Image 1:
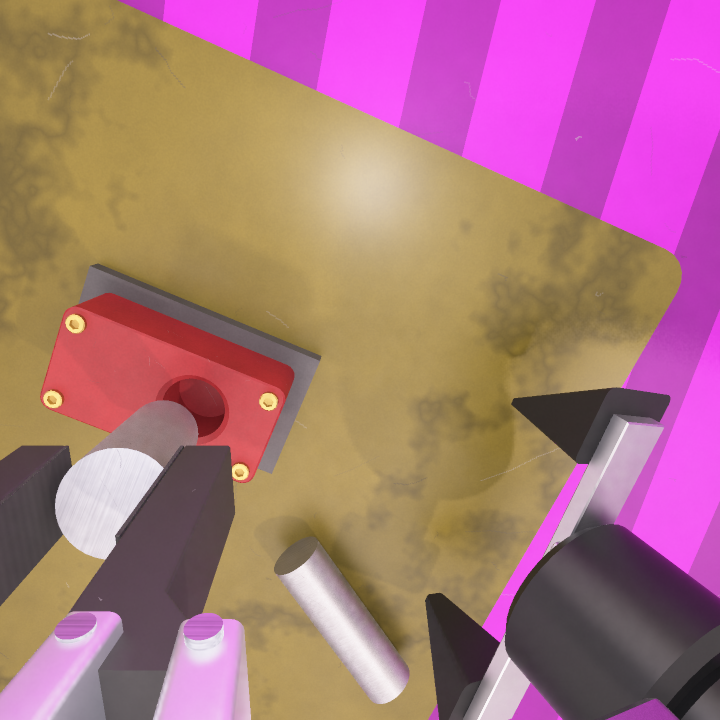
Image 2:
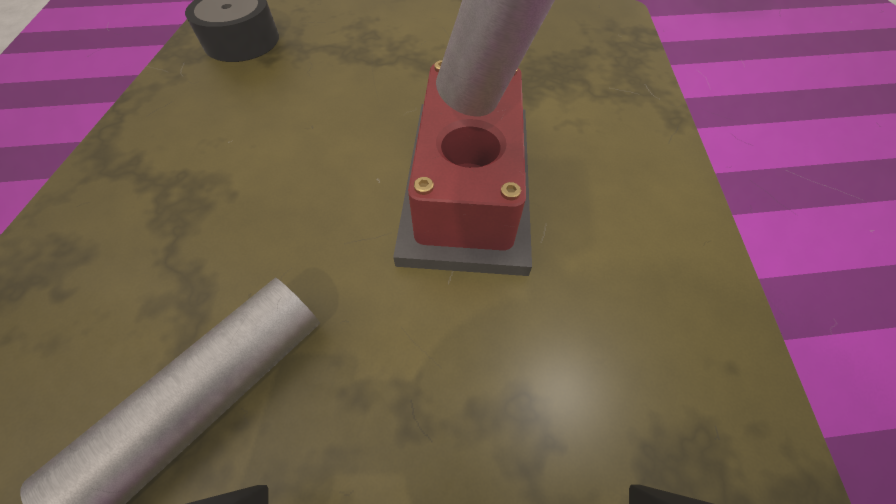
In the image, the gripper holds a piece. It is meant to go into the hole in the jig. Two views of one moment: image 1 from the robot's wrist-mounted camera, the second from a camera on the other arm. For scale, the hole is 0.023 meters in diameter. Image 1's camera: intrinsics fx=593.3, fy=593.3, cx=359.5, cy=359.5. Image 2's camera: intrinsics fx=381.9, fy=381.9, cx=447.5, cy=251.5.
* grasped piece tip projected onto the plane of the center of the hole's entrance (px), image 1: (181, 412)
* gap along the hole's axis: 20 mm
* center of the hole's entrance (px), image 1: (192, 410)
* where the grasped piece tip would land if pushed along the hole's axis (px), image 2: (465, 135)
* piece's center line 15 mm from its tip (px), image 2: (483, 53)
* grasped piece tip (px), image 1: (162, 434)

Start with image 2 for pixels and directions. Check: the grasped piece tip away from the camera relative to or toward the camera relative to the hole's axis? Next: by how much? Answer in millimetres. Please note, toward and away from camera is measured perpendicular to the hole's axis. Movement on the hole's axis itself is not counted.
3 mm away

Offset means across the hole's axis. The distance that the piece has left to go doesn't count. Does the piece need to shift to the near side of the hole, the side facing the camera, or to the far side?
near
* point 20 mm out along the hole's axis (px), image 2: (474, 96)
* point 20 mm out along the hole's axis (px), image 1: (174, 432)
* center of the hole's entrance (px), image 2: (471, 142)
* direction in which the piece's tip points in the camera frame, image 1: [-0.21, -0.05, 0.98]
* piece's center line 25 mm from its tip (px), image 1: (152, 449)

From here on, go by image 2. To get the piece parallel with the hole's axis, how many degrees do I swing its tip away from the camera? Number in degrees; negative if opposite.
-7

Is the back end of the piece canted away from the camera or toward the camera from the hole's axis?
toward
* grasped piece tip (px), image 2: (467, 90)

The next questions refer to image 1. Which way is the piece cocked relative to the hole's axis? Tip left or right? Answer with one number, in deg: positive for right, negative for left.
-13
